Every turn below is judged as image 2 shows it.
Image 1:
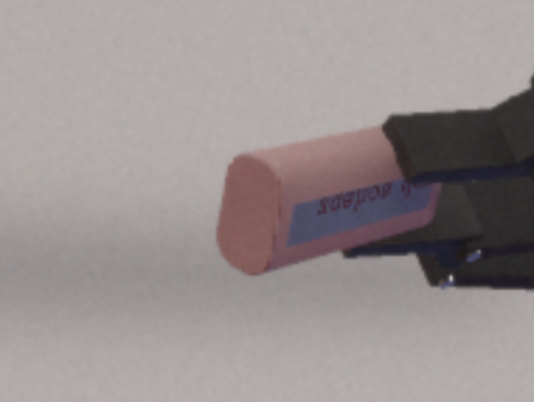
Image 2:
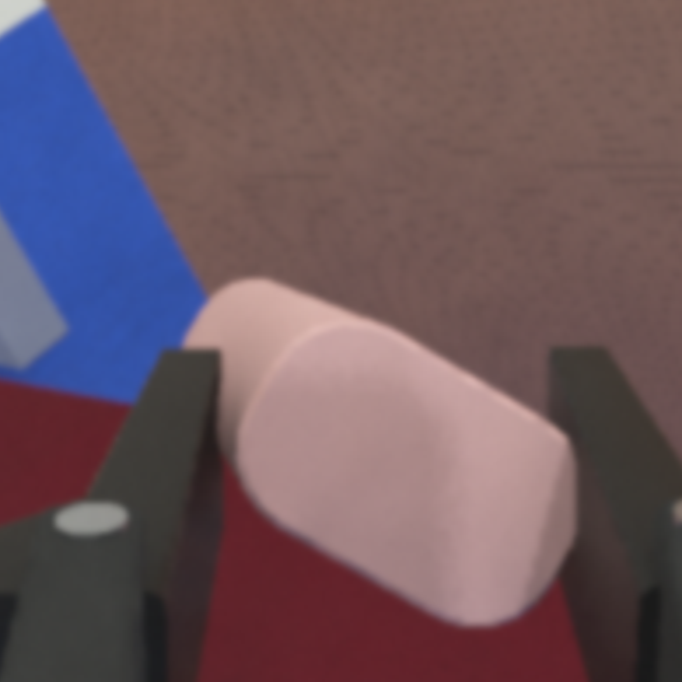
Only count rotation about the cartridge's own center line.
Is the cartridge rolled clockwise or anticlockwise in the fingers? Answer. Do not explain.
clockwise
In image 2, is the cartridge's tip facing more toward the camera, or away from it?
away
